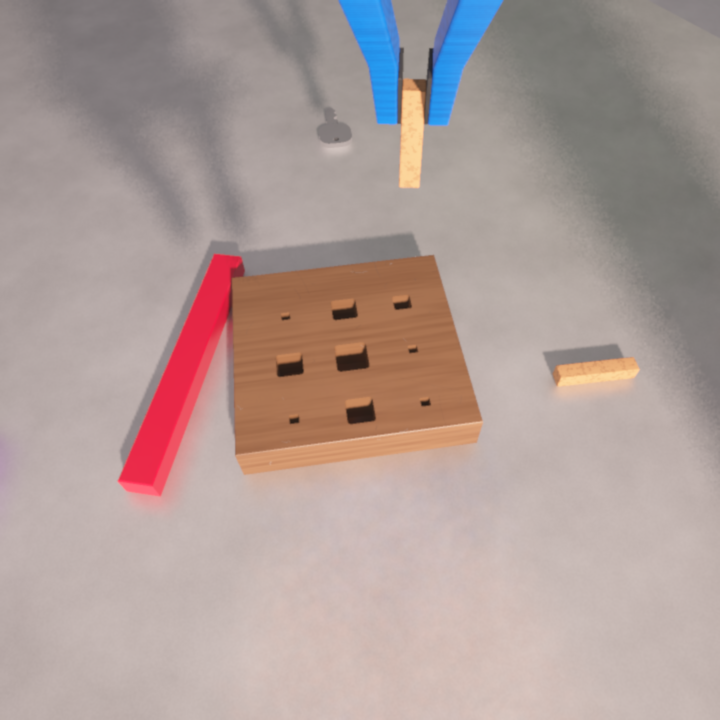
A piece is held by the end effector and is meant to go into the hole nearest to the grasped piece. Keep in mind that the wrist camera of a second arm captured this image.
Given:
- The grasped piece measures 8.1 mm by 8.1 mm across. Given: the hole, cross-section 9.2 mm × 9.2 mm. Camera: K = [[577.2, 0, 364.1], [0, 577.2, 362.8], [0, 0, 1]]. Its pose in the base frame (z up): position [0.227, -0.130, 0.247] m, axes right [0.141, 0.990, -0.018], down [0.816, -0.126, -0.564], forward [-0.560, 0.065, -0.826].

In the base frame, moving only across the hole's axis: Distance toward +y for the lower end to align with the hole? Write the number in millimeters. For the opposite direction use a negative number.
+0.2
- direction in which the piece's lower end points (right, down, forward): [0.02, 0.58, 0.82]
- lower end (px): [409, 181]
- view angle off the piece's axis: 53 degrees
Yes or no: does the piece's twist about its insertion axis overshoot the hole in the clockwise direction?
Yes
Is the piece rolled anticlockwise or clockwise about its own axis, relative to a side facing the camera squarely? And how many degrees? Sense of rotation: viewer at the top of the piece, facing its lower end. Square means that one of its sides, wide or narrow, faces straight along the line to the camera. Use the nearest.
0 degrees
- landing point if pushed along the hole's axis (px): [402, 305]
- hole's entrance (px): [402, 302]
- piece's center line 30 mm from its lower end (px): [413, 111]
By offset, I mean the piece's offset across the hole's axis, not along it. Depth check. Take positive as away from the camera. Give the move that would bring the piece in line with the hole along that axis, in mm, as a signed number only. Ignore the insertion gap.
+2.0
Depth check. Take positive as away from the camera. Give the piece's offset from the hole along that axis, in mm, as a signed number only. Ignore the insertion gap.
-2.0
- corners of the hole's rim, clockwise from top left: [391, 296], [409, 294], [412, 308], [394, 310]
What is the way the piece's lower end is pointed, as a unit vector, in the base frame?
[0.01, 0.00, -1.00]
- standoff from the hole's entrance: 76.6 mm
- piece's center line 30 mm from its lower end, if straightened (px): [413, 112]
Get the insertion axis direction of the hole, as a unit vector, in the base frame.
[0.00, 0.00, -1.00]
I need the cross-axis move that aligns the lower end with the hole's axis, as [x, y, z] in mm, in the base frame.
[-2.0, 0.2, 0.0]
